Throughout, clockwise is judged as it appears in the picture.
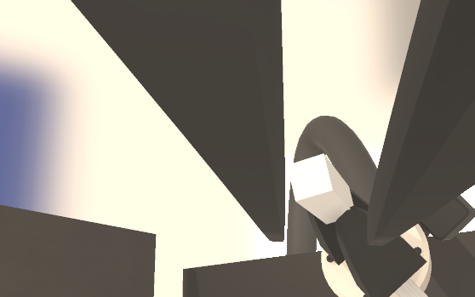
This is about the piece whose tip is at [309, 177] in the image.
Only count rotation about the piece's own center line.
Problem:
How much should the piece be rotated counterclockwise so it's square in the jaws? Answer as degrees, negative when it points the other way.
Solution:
30
